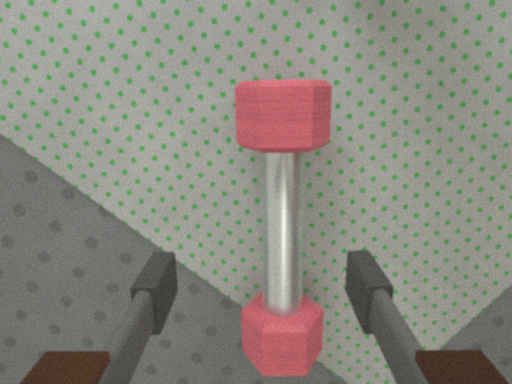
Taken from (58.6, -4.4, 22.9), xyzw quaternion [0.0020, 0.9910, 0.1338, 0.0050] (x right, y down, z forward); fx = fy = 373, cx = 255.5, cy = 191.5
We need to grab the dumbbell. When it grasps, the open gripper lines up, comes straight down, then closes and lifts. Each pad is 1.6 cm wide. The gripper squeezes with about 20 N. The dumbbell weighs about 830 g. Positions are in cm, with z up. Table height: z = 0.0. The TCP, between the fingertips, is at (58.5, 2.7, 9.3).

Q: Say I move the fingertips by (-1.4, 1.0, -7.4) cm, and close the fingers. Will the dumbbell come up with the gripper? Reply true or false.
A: true
